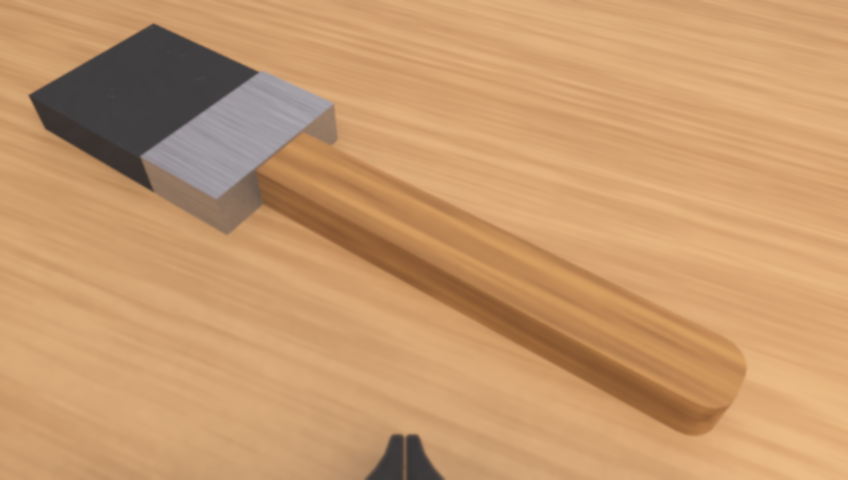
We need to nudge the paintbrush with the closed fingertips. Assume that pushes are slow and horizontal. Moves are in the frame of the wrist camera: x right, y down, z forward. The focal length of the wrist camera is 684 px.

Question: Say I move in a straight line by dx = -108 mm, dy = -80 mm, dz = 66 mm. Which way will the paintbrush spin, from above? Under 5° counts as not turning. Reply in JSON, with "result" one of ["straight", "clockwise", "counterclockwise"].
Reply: {"result": "straight"}
